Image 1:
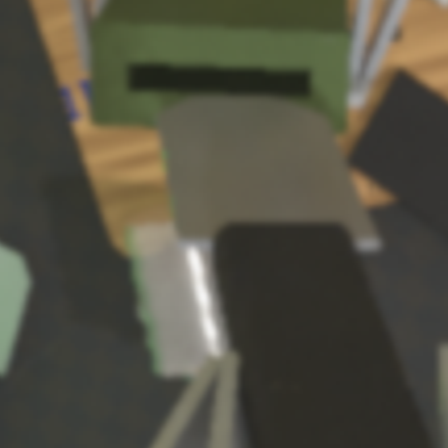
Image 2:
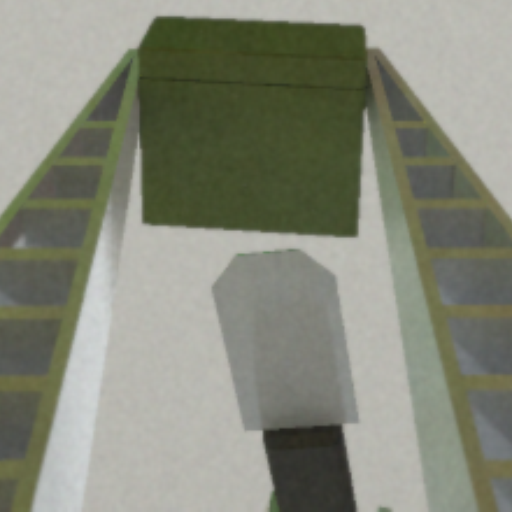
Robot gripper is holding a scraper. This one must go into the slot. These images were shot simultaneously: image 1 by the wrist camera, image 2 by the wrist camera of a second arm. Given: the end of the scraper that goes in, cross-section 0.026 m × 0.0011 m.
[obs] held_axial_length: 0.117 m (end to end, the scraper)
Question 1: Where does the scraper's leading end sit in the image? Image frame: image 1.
[236, 98]

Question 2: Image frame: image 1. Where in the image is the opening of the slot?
[219, 80]

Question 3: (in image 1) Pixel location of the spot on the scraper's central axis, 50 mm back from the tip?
[280, 246]

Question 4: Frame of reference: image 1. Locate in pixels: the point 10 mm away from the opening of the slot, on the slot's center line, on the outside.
[215, 96]

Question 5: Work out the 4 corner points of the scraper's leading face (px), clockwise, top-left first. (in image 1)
[194, 95], [277, 97], [277, 100], [194, 99]

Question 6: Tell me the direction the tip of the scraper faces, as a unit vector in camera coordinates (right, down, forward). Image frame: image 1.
[-0.17, -0.43, 0.89]

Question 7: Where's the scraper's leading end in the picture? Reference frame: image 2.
[267, 252]

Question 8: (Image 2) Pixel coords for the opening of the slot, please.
[252, 206]

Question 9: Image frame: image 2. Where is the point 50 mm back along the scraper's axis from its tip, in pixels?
[301, 425]

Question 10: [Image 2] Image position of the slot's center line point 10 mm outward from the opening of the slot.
[251, 249]

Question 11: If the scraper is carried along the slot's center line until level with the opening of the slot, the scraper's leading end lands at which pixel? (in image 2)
[268, 207]

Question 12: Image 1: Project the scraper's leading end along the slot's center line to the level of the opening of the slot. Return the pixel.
[239, 81]

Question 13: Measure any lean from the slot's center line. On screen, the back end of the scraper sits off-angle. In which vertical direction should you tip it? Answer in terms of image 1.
Up

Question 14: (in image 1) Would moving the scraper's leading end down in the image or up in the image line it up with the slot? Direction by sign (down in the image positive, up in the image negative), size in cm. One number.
-0.02

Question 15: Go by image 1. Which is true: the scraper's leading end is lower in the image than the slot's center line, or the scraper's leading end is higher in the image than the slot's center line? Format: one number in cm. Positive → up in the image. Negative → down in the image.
-0.02

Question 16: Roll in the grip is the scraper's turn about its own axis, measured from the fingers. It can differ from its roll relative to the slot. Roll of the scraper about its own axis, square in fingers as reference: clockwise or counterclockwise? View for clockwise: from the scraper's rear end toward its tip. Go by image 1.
clockwise

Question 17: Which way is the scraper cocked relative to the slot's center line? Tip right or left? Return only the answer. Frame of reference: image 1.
left

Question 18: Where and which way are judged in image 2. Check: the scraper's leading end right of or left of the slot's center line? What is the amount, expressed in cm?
right, 0.32 cm

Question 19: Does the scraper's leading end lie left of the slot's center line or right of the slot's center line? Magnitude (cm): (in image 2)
right, 0.32 cm

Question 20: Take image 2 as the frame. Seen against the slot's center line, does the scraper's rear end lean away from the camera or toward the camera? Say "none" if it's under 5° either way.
away

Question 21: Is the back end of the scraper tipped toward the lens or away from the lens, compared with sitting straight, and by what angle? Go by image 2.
Away from the lens, 6.2°
